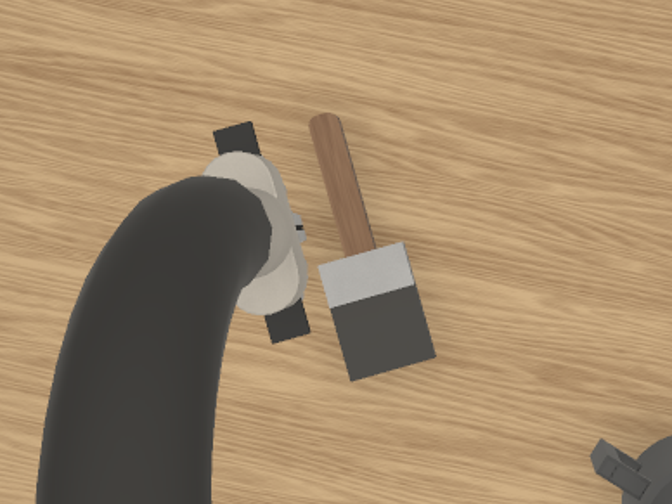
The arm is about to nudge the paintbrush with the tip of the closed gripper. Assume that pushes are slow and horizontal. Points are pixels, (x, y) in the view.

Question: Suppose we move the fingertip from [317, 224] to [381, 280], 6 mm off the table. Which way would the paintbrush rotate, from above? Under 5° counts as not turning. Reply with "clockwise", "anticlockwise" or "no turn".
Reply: no turn
